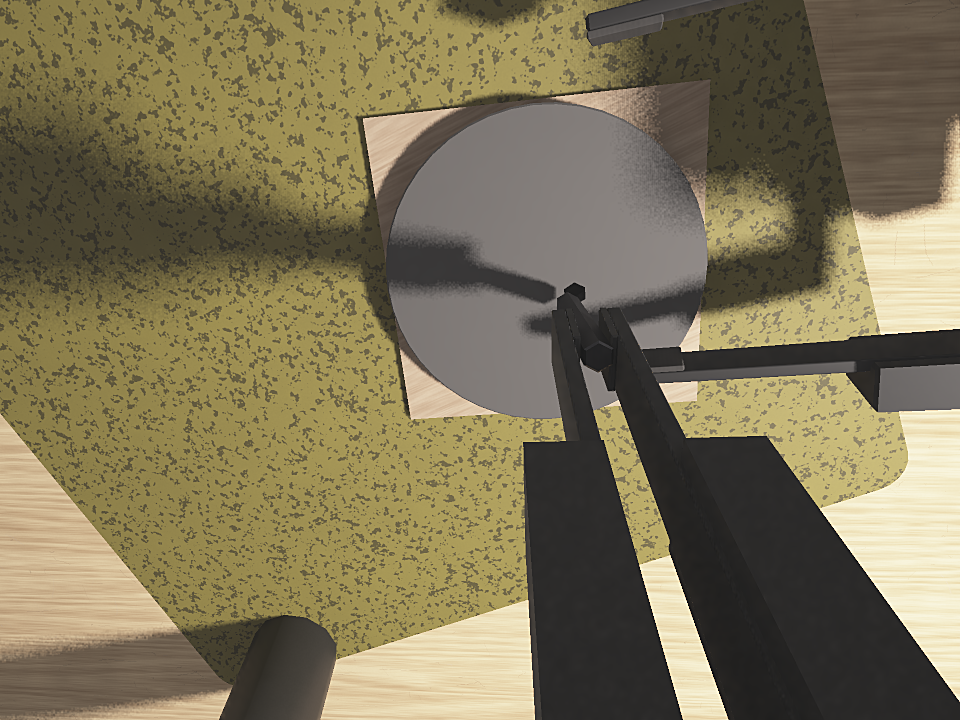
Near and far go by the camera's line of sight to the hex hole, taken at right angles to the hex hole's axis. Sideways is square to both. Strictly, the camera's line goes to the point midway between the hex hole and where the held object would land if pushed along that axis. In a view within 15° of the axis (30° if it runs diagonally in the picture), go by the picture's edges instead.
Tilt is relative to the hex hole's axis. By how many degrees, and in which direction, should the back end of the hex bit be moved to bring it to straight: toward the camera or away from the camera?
3°, away from the camera
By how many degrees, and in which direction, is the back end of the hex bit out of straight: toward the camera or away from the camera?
3°, toward the camera
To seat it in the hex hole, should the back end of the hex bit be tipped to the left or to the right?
left
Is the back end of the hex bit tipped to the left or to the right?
right
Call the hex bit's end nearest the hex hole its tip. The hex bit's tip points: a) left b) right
a
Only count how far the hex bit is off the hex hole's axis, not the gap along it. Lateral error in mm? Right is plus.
-3.8 mm
